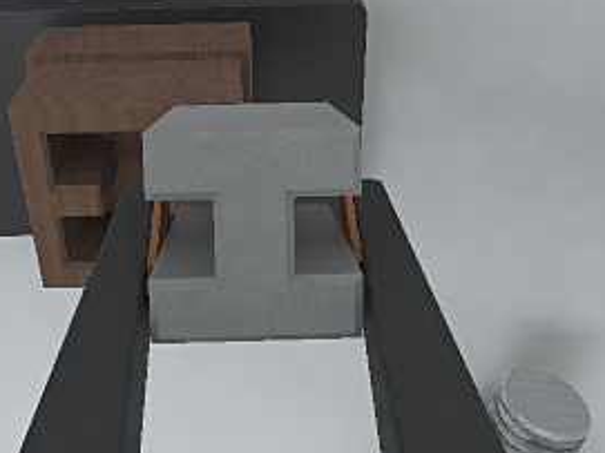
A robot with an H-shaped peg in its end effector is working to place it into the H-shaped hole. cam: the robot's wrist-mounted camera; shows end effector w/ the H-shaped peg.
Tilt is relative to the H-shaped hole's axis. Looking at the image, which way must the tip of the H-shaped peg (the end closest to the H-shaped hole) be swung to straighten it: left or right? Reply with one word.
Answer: left
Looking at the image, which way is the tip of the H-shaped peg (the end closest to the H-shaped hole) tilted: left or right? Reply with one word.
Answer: right
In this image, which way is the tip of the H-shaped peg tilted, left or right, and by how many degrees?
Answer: Right, 3 degrees
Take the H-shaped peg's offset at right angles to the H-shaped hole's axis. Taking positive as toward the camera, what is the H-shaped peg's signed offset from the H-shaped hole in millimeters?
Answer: +12.5 mm
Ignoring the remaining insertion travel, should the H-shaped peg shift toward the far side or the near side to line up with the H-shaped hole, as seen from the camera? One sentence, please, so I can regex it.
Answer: It should shift toward the far side.
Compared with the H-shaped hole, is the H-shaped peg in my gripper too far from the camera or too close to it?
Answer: It's too close to the camera.
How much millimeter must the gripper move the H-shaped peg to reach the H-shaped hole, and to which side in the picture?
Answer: 22.3 mm to the left
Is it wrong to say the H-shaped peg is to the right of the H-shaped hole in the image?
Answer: No
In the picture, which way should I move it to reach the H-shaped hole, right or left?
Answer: left
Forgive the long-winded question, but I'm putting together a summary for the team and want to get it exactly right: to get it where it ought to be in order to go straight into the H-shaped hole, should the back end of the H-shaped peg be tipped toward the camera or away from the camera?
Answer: Away
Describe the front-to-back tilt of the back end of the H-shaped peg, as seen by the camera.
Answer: Leaning toward the camera
